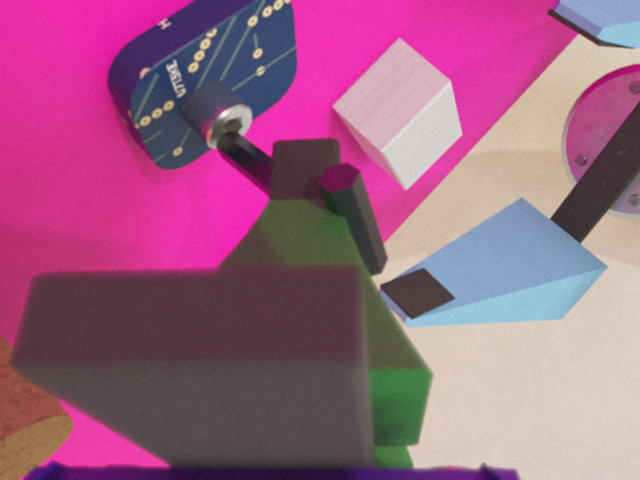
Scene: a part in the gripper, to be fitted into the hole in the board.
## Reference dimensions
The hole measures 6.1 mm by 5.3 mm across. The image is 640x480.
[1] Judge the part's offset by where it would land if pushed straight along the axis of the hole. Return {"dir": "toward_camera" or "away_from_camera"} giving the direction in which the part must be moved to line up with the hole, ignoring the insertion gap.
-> {"dir": "toward_camera"}
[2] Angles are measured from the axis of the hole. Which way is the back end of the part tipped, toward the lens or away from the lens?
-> Toward the lens
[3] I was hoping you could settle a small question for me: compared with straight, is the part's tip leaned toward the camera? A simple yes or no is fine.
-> No
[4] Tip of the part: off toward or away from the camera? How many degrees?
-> Away, 24°
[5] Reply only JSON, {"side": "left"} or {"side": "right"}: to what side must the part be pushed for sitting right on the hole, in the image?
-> {"side": "right"}
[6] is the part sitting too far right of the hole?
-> no
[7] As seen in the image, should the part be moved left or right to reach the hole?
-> Right
